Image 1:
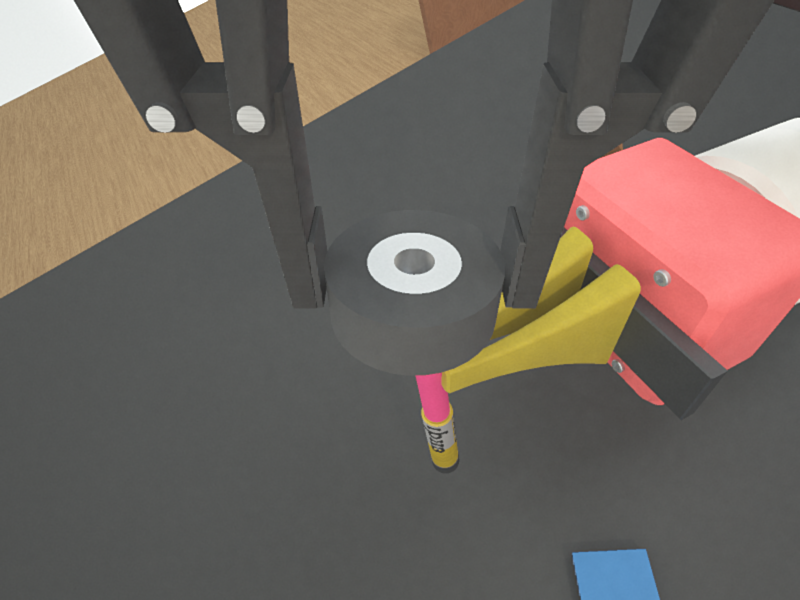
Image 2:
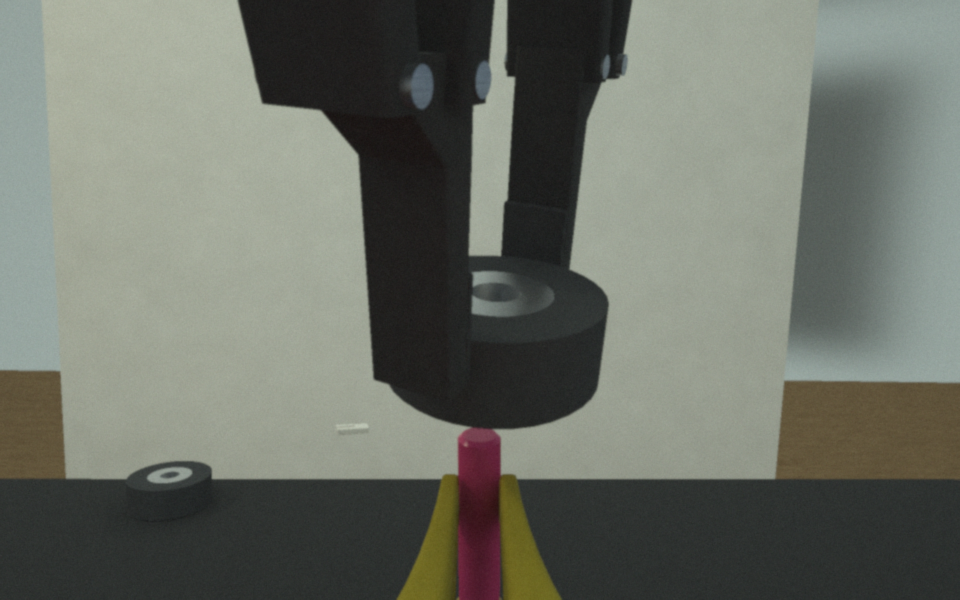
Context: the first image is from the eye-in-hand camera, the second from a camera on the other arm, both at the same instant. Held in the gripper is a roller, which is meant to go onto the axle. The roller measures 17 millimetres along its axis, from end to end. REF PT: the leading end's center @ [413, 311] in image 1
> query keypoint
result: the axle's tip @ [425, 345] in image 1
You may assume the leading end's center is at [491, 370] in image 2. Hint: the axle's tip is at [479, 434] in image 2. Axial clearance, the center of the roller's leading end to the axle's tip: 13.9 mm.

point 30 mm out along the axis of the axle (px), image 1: [412, 276]
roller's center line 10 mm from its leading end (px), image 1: [413, 283]
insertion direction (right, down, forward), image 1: [0.14, 0.63, 0.77]
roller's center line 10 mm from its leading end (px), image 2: [493, 326]
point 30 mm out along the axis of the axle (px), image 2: [479, 295]
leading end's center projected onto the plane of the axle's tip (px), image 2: [491, 432]
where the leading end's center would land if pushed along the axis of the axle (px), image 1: [418, 340]
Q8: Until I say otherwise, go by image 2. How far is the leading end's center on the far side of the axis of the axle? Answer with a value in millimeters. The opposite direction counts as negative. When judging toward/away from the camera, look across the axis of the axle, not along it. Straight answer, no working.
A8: 0.8
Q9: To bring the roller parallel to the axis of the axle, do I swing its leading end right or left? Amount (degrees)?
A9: 2 deg right
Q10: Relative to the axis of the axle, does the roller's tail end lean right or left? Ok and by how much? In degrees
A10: 2 deg right
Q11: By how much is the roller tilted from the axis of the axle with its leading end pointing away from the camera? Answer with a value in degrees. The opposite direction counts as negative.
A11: 10
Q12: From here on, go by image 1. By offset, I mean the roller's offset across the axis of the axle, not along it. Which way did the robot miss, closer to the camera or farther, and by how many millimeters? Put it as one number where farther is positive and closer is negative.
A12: +2.1 mm
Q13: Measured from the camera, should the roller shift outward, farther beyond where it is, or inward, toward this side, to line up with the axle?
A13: Inward
